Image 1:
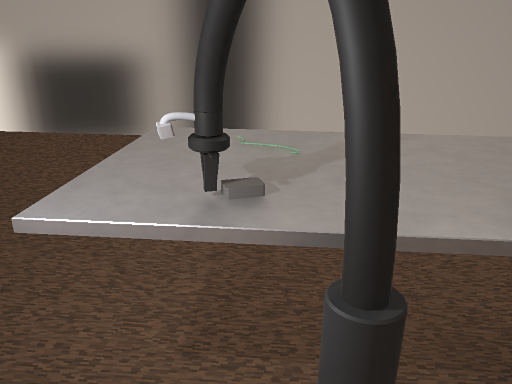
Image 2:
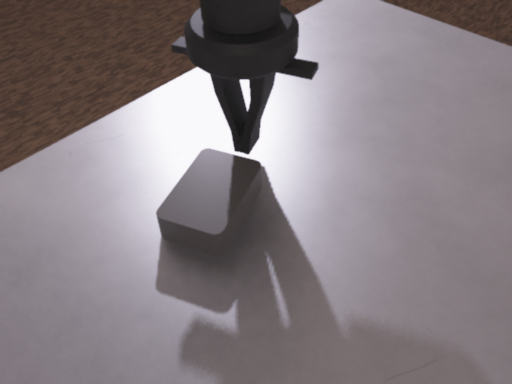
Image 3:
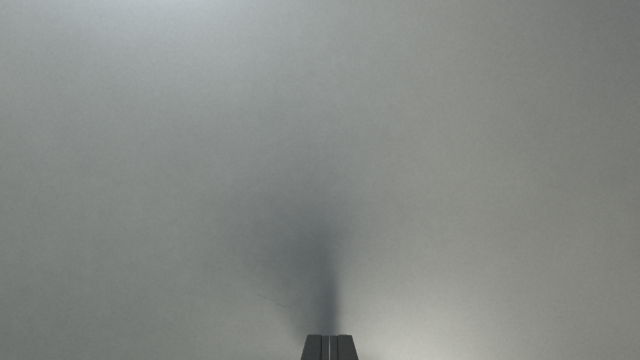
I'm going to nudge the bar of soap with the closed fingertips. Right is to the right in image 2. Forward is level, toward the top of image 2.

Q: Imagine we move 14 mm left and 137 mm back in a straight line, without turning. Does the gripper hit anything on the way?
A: Yes
